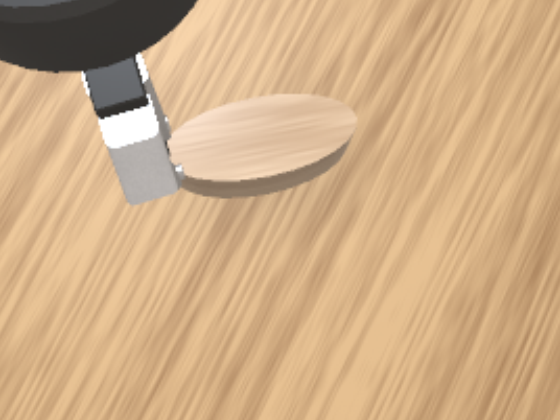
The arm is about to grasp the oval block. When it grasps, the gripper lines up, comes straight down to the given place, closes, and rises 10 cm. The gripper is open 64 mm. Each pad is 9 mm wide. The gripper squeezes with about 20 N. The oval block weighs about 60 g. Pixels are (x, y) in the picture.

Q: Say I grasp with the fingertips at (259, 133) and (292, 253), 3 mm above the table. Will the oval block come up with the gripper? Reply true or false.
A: false
